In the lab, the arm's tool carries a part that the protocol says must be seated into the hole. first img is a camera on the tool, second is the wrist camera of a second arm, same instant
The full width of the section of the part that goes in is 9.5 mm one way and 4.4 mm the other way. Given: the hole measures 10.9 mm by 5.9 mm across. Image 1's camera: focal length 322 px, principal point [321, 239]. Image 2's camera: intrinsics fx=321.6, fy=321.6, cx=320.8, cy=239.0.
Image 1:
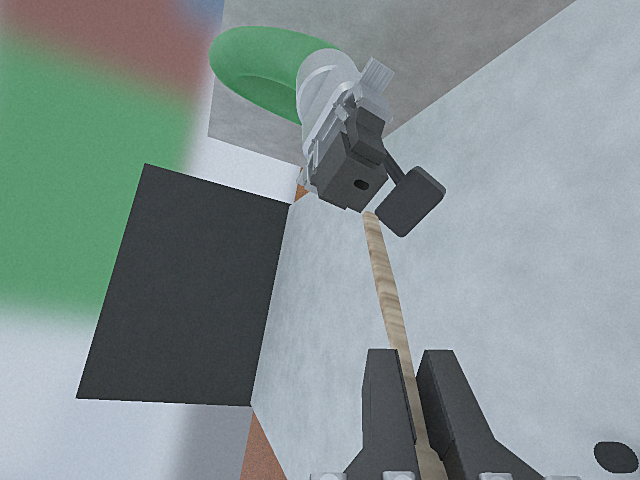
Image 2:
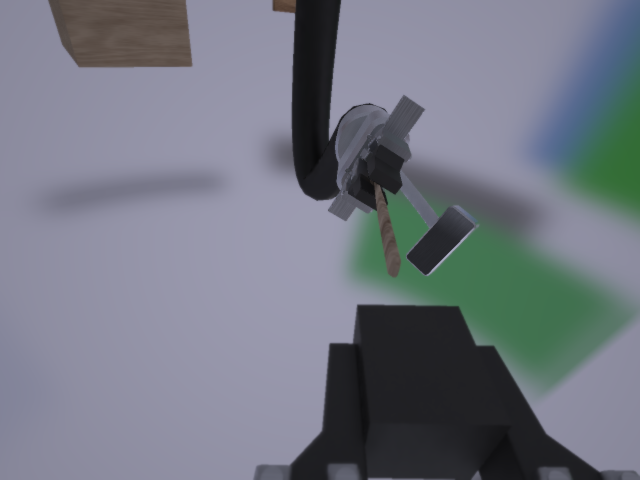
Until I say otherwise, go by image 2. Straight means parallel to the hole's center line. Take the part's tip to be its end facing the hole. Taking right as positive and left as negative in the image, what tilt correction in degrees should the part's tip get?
2°
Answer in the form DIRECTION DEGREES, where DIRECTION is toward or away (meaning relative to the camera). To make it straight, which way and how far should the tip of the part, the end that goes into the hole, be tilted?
away 8
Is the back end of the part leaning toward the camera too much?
No
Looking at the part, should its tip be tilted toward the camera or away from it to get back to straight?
away
